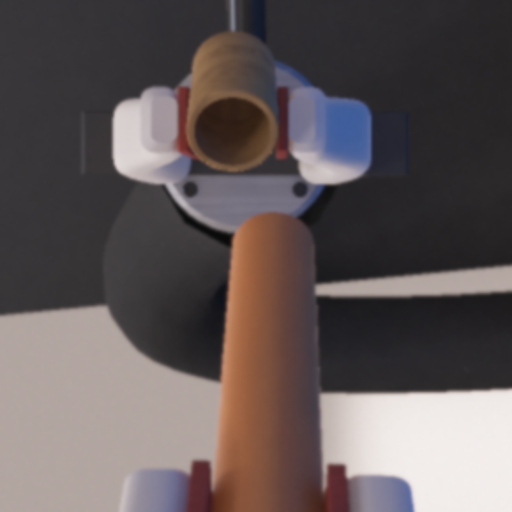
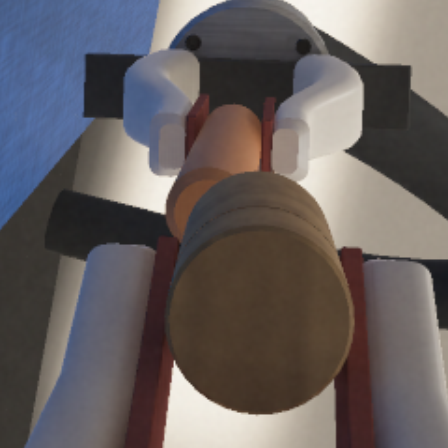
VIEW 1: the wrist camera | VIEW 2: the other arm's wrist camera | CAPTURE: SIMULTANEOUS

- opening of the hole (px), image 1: (232, 132)
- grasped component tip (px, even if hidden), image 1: (273, 241)
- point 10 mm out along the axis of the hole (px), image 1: (232, 157)
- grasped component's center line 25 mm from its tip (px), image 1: (271, 331)
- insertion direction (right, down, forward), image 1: [-0.01, -0.54, 0.84]
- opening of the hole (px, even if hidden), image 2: (257, 244)
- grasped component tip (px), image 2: (207, 213)
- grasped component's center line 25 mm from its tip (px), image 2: (218, 179)
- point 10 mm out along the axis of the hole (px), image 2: (256, 225)
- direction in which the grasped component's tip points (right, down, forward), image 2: [-0.05, 0.01, -1.00]
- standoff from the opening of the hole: 33 mm
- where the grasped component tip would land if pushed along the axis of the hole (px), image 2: (197, 271)
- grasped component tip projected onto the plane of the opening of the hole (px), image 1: (269, 148)
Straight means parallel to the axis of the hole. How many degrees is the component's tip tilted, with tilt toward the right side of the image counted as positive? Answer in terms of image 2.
-2°
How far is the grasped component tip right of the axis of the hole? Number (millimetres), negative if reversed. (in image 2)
-8
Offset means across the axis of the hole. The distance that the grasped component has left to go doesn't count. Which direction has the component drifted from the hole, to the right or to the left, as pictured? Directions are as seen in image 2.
It has drifted to the left.
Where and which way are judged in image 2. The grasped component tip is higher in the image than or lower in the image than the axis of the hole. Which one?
lower
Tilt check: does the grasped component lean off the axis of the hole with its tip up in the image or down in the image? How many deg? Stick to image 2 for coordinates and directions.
1° down
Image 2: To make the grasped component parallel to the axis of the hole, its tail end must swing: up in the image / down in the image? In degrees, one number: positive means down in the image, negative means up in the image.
1
